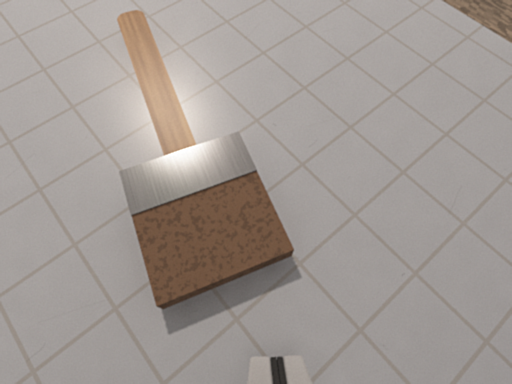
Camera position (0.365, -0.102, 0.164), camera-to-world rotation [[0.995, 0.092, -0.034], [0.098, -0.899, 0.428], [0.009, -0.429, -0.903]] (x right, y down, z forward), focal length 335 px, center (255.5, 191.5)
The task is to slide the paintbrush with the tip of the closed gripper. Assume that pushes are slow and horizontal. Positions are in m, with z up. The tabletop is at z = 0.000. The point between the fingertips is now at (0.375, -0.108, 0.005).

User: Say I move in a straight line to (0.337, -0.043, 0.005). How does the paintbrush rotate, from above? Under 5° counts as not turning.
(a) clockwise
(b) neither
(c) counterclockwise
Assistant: b
